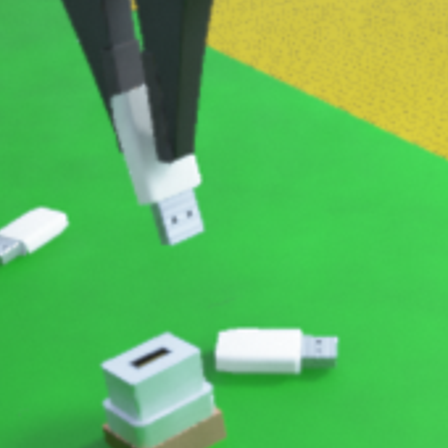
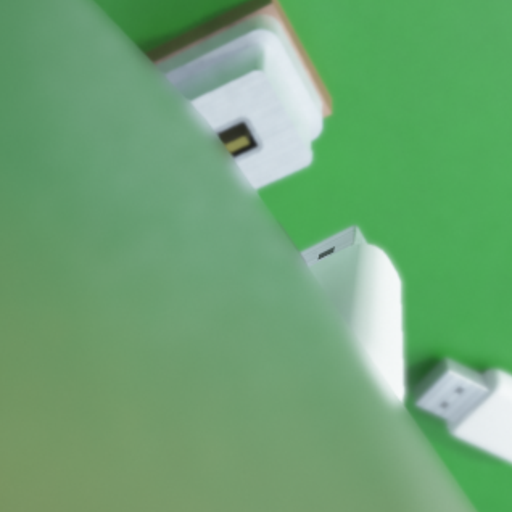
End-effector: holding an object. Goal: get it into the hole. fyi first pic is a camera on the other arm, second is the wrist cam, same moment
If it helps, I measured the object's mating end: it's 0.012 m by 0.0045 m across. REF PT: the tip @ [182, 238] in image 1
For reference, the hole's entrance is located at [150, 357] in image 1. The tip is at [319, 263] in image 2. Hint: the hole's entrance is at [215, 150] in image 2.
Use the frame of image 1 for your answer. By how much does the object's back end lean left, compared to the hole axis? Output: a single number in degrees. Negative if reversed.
7.4
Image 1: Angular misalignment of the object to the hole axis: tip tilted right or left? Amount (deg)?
right, 7.4°
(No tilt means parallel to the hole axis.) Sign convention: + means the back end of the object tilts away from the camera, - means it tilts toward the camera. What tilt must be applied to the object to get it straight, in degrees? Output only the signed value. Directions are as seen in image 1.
-12.5
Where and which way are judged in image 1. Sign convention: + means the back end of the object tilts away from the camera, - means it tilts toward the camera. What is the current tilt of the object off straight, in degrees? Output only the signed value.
+12.5
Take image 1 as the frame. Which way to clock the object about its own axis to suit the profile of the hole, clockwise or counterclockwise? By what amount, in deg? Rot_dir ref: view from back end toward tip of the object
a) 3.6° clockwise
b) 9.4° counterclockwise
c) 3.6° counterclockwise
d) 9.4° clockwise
a
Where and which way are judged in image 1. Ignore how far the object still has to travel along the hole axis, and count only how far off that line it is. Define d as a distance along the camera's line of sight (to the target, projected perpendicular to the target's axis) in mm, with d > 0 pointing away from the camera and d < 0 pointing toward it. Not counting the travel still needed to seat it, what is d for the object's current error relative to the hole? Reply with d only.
2.8
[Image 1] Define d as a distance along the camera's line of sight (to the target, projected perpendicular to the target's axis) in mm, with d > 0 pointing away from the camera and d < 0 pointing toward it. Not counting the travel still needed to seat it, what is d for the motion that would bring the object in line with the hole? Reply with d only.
-2.8
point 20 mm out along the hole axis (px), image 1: [139, 295]
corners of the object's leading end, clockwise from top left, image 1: [161, 246], [194, 231], [204, 230], [171, 245]
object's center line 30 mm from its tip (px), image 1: [150, 125]
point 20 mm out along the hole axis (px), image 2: [202, 217]
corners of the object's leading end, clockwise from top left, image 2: [264, 270], [356, 223], [375, 256], [284, 302]
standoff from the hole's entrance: 33.1 mm
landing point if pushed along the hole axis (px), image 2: [313, 141]
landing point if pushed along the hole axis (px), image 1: [198, 344]
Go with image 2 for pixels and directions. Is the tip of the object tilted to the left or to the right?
The tip is tilted to the right.
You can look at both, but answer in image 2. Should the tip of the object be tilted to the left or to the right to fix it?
The tip should be tilted to the left.
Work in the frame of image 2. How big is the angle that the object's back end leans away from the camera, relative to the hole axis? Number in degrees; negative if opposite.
-12.6
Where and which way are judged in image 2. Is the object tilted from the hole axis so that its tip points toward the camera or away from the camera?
away
